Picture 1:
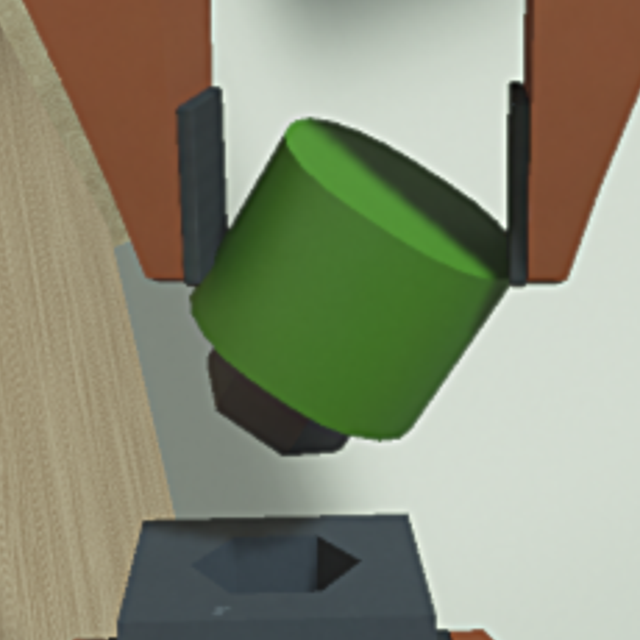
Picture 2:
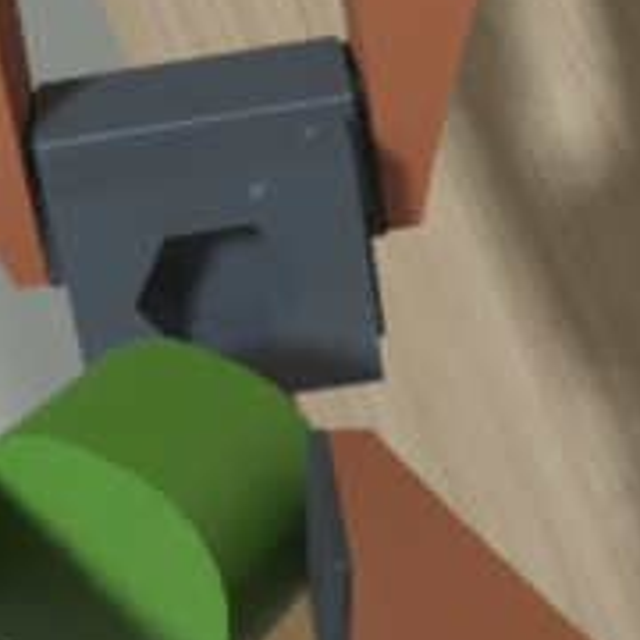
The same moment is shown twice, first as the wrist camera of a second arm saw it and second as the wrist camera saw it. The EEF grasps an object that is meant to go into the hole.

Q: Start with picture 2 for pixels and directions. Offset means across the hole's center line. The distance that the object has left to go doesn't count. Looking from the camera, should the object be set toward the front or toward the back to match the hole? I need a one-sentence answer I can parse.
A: It should be set toward the front.
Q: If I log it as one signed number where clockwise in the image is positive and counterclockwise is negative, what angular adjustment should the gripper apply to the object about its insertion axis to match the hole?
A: -16°
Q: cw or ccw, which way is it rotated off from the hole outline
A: cw
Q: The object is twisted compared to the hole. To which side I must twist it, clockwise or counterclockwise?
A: Counterclockwise
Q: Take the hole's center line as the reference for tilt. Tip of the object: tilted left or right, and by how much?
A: Right by 31°
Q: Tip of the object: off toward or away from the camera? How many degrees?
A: Away, 14°
